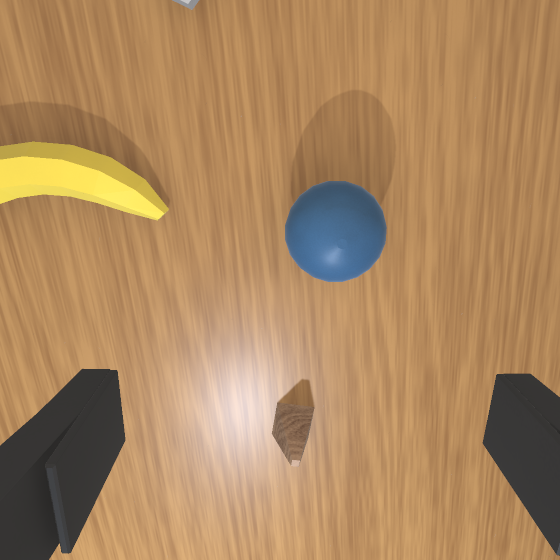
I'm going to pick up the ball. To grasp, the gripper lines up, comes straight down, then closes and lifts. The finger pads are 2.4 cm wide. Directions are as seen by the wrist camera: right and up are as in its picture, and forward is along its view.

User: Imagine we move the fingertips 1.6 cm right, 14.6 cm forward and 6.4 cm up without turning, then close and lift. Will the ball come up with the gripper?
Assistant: Yes

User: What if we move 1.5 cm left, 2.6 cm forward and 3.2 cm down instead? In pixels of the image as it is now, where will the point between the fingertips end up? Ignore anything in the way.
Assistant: [259, 477]

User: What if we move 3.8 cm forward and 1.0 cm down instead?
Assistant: [300, 405]

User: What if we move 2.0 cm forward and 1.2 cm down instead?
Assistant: [302, 426]

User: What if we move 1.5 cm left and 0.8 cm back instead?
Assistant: [251, 415]

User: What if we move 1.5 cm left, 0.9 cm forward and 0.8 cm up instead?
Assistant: [255, 371]

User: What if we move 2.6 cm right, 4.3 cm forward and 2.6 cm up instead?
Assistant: [368, 307]

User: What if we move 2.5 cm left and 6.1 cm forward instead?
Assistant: [238, 366]

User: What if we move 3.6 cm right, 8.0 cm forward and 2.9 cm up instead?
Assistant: [372, 295]
